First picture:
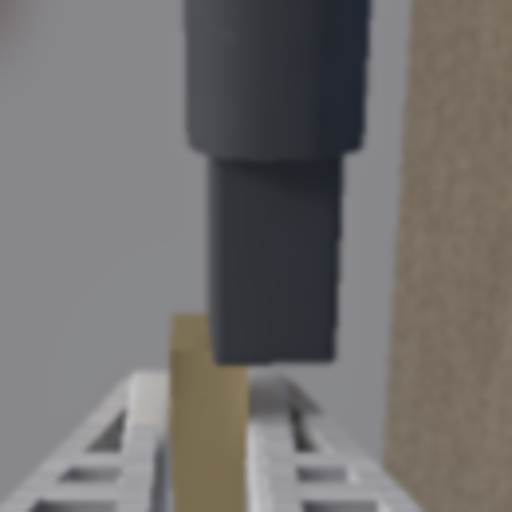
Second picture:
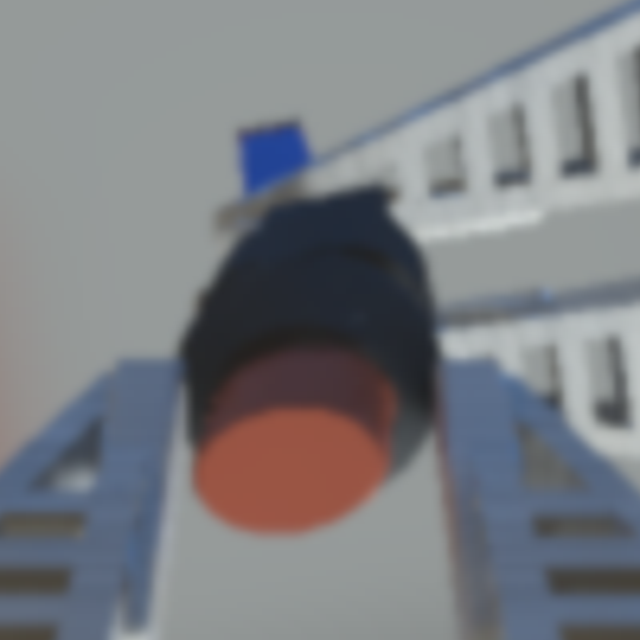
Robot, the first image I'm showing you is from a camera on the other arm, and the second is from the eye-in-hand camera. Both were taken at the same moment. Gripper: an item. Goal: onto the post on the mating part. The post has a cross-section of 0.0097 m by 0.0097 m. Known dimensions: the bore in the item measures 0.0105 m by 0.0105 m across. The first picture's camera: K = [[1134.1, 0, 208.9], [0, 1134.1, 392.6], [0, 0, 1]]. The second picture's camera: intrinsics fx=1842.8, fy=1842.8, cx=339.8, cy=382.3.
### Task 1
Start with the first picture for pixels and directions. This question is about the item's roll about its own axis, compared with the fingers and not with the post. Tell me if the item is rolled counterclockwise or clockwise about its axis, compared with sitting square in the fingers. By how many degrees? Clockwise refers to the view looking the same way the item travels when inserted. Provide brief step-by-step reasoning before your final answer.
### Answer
Across its leading end, its midline runs from (210, 344) to (328, 340)
Square in the fingers, that would run from (211, 338) to (328, 345)
So it's rolled about 13° counterclockwise
So: Counterclockwise, 13°
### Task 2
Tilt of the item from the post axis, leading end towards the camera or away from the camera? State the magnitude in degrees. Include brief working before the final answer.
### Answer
If it were straight, the item would be seen about 61° from end-on
It's seen about 67° from end-on
Its back end leans 67 - 61 = 6° away from the camera, so its leading end points towards the camera
So: Towards, 6°
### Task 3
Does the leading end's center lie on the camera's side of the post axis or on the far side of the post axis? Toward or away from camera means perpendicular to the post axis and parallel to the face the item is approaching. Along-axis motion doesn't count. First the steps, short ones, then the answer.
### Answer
The first picture: leading end at (269, 342), post at (209, 331)
The second picture: leading end at (337, 253), post at (309, 318)
Let g be the gap along the axis, d the offset away from the first picture's camera, and s the offset to the right in the first picture
s ≈ 7.4 mm
In the first picture it looks -1.3 mm out along the axis: 0.88 g + 0.48 d - 0.01 s = -1.3
In the second picture it looks 4.8 mm across the axis (right is positive): -1.0 d + 0.07 s = 4.8
Solving: g = 0.9 mm, d = -4.3 mm
So: Camera's side
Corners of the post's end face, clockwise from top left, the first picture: (171, 313), (247, 313), (249, 350), (169, 350)
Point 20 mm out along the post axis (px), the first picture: (209, 178)
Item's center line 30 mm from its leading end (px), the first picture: (273, 89)
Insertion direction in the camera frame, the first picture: [0.00, 0.85, 0.53]
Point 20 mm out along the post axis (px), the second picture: (319, 361)
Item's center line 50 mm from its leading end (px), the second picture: (310, 373)
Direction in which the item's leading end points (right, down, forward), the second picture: [0.05, -0.28, 0.96]
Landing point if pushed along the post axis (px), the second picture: (337, 251)
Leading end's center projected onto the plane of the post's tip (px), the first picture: (269, 349)
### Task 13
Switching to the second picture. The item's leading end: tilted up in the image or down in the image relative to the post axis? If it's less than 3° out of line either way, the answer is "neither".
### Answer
neither
